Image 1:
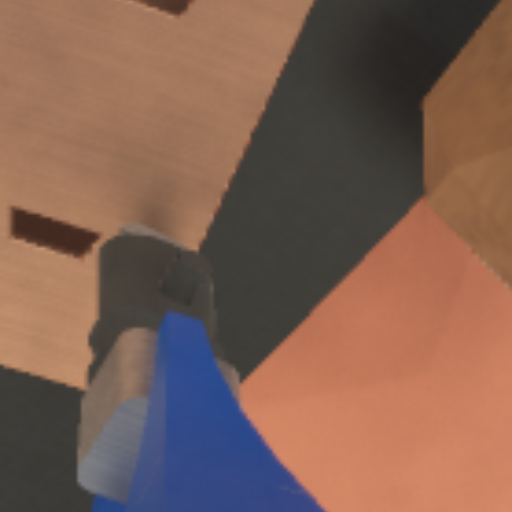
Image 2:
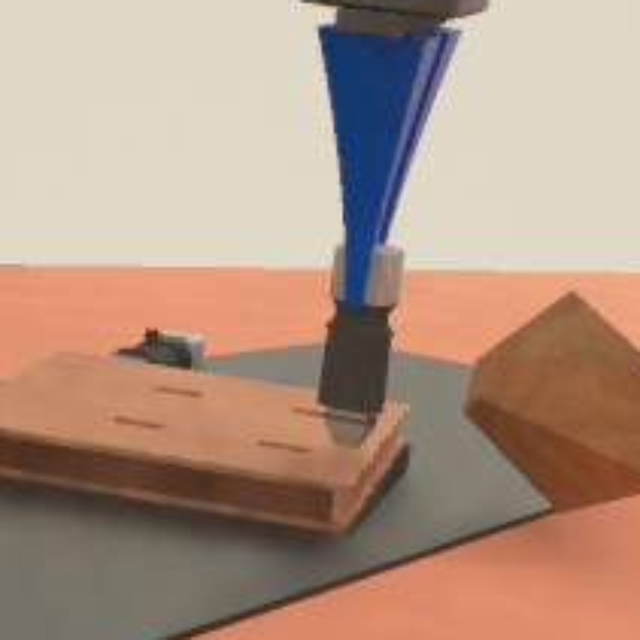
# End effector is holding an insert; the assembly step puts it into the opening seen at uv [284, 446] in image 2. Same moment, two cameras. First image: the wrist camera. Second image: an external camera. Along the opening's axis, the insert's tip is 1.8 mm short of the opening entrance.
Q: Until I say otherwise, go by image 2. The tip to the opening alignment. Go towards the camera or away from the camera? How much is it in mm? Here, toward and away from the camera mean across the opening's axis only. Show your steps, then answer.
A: Image 2: tip at (345, 445), opening at (284, 446)
Image 1: tip at (154, 238), opening at (51, 235)
Let g be the gap along the axis, d the offset away from image 2's camera, and s the offset to the right in image 2
s ≈ 18.7 mm
In image 2 it looks 2.6 mm out along the axis: 0.97 g + 0.25 d = 2.6
In image 1 it looks -2.6 mm out along the axis: 0.48 g - 0.88 d + 0.01 s = -2.6
Solving: g = 1.6 mm, d = 4.1 mm
Answer: 4.1 mm towards

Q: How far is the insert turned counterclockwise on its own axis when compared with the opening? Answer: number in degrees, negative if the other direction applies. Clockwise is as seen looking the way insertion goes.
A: -7
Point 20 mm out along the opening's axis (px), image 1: (42, 291)
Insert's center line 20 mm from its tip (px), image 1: (156, 295)
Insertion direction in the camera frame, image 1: [0.01, -0.62, 0.78]
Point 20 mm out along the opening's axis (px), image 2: (291, 384)
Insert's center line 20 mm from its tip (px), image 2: (353, 383)
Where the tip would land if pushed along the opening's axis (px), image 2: (344, 450)
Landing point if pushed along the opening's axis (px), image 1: (154, 233)

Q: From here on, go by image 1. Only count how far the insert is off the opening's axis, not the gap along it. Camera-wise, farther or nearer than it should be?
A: Nearer

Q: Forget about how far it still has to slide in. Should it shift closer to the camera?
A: No
